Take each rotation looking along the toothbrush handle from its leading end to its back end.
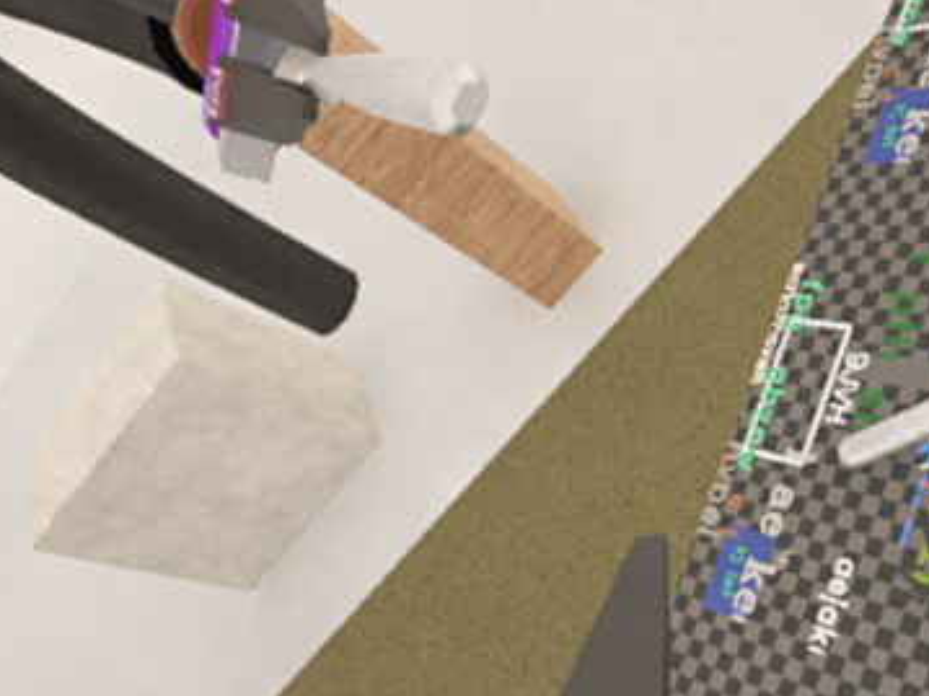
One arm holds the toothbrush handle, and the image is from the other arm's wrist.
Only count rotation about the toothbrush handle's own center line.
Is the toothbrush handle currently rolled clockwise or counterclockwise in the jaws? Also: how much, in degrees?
19.7° clockwise
